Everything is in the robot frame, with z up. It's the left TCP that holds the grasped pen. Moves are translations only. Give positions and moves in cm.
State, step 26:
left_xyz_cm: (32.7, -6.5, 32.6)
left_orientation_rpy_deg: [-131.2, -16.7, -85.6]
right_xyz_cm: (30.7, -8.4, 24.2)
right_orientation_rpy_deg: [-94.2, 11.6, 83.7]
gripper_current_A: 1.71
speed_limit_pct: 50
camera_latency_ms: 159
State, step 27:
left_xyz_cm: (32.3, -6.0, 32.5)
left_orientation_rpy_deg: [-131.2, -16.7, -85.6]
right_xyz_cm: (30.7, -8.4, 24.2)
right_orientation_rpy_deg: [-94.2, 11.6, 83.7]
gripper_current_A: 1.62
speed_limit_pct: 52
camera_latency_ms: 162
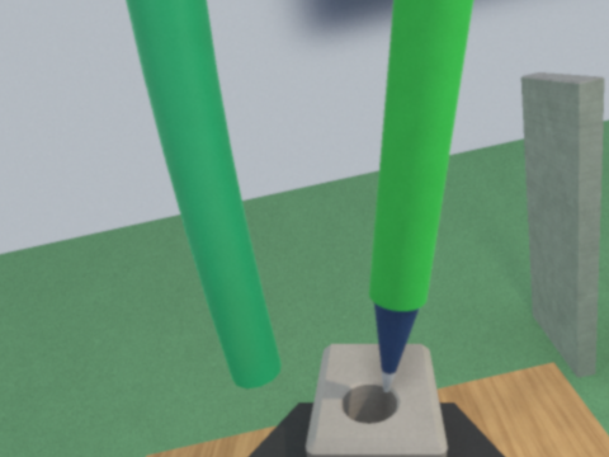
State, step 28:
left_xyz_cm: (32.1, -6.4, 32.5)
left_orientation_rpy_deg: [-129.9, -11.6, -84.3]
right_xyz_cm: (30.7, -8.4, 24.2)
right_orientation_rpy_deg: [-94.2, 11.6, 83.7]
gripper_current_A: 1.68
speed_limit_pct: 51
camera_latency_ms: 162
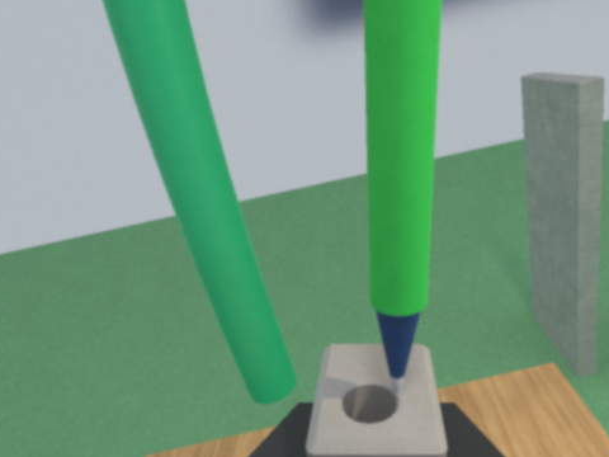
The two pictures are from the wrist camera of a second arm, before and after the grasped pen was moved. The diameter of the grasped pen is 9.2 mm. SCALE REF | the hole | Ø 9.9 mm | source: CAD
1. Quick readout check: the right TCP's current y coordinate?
-8.4
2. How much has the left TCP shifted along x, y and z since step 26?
(-0.6, 0.1, -0.1)
